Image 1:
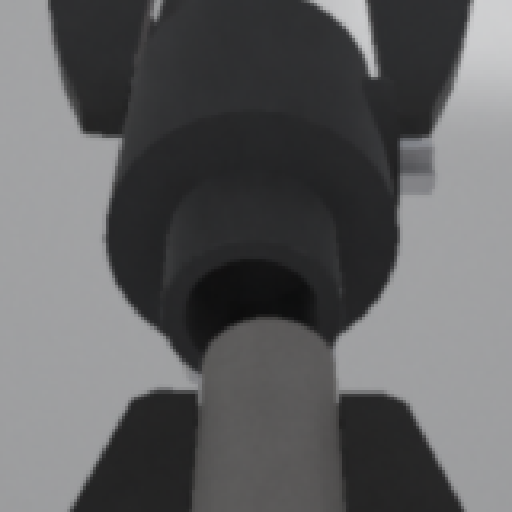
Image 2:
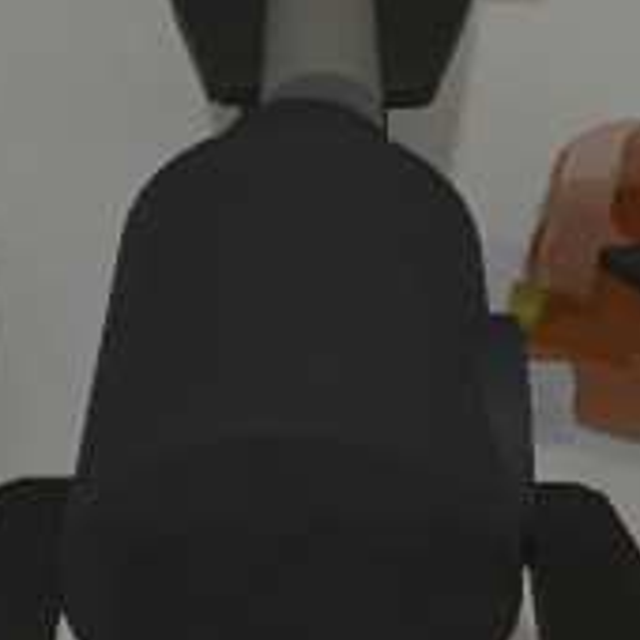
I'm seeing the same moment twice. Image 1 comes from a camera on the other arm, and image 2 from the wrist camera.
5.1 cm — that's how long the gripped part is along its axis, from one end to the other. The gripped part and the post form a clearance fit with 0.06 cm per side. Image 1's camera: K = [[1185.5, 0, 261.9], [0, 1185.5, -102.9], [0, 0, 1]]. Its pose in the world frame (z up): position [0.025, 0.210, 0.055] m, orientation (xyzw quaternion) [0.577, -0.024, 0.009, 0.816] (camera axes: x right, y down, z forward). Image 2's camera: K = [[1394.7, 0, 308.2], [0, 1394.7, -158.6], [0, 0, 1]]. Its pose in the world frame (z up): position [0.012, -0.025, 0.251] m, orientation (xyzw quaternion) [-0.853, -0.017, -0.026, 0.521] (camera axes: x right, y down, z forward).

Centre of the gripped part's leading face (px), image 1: (252, 316)
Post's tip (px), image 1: (269, 371)
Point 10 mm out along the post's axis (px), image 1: (269, 307)
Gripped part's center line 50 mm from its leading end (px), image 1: (252, 100)
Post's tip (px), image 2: (321, 120)
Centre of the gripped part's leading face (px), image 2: (304, 171)
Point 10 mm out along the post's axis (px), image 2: (321, 181)
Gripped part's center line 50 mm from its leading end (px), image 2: (289, 586)
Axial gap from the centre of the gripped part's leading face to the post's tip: 8.6 mm
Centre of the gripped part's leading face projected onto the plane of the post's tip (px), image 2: (304, 120)
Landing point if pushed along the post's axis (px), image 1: (250, 372)
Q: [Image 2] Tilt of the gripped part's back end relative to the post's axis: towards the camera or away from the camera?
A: Towards
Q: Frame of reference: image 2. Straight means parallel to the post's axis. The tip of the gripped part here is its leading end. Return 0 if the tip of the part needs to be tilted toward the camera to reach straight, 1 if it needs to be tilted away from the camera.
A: 0
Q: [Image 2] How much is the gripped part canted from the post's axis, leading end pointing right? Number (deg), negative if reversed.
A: 0.9
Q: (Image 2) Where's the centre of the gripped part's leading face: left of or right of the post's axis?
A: Left
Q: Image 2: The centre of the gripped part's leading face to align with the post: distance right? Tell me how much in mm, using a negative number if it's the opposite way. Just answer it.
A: 2.0
